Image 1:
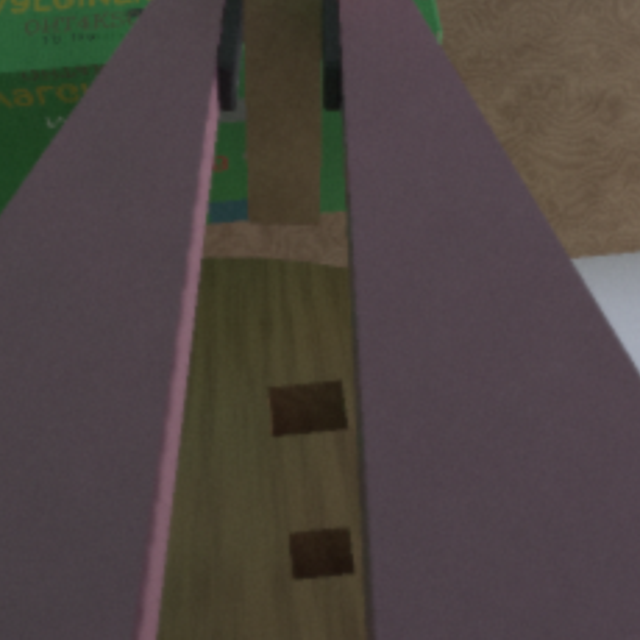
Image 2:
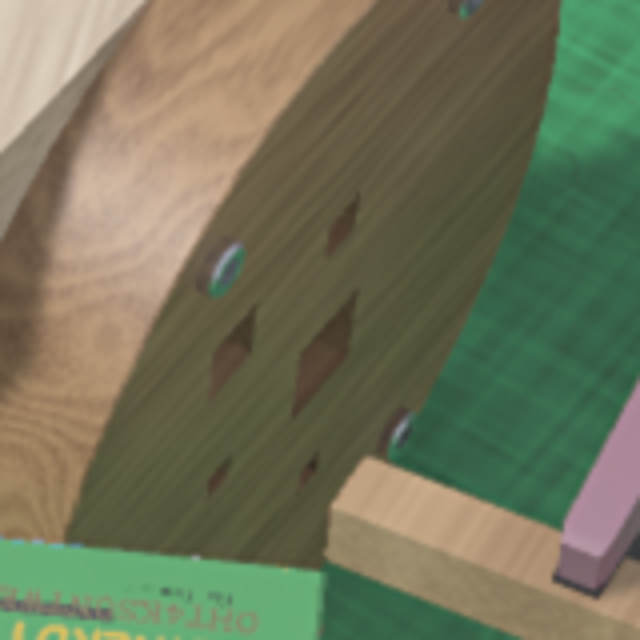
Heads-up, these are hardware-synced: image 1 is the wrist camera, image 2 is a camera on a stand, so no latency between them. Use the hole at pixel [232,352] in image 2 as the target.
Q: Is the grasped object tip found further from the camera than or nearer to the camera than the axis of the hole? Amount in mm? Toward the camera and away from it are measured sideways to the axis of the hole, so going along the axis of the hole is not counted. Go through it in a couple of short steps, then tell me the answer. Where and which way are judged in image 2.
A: Image 2: tip at (344, 507), hole at (232, 352)
Image 1: tip at (285, 204), hole at (307, 407)
Let g be the gap along the axis, d the offset away from image 2's camera, and s the offset downward in image 2
s ≈ 8.3 mm
In image 2 it looks 17.7 mm out along the axis: 0.95 g + 0.3 d = 17.7
In image 1 it looks -0.5 mm across the axis (right is positive): -0.81 d - 0.58 s = -0.5
Solving: g = 20.3 mm, d = -5.3 mm
Answer: Nearer, 5.3 mm
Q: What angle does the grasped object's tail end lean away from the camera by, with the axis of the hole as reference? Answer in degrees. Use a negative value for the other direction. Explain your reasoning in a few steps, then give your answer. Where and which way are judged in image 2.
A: If it were straight, the grasped object would be seen about 75° from end-on
It's seen about 75° from end-on
Its tail end leans 75 - 75 = 0°
Answer: 0
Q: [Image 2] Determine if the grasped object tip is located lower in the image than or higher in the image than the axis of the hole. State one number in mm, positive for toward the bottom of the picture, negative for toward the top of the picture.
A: +8.3
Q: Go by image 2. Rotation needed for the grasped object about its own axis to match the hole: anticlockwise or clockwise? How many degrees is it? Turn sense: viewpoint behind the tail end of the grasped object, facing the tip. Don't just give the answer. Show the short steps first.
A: Across its tip, its midline runs from (327, 532) to (361, 482)
Matched to the hole, that would run from (327, 534) to (361, 480)
So it's rolled about 4° clockwise
Answer: Anticlockwise, 4°
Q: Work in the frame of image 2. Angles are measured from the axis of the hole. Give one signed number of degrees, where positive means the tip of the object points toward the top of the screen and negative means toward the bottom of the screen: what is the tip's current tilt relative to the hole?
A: -7
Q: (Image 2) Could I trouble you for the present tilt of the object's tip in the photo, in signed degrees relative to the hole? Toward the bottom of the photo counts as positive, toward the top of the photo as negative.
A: +7°
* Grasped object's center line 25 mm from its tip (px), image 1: (283, 8)
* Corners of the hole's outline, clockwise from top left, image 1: (268, 387), (341, 379), (348, 429), (270, 437)
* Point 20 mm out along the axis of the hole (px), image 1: (293, 252)
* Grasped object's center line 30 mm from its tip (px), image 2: (614, 614)
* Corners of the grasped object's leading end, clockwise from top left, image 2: (364, 455), (359, 508), (324, 559), (329, 506)
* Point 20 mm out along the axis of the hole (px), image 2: (394, 441)
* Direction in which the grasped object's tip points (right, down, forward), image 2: [-0.87, -0.38, 0.31]
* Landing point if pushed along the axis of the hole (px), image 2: (179, 415)
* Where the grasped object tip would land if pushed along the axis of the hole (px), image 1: (298, 354)
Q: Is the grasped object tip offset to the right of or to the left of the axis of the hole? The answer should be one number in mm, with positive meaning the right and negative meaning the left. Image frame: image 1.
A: -0.5
